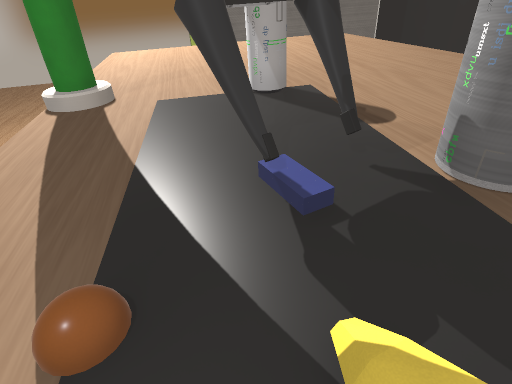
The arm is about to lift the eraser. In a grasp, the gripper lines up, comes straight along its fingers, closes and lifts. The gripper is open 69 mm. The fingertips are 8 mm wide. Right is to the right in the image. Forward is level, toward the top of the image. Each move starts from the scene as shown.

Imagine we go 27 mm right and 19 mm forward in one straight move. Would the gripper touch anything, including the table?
No.

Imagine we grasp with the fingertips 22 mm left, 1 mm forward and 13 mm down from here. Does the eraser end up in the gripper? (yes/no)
yes

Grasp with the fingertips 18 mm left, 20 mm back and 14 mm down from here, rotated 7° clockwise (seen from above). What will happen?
It's held firmly, and lifts cleanly.

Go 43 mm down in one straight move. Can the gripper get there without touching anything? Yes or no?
No

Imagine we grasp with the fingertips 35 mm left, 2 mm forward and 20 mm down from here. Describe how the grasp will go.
A finger hits the table on the way in.
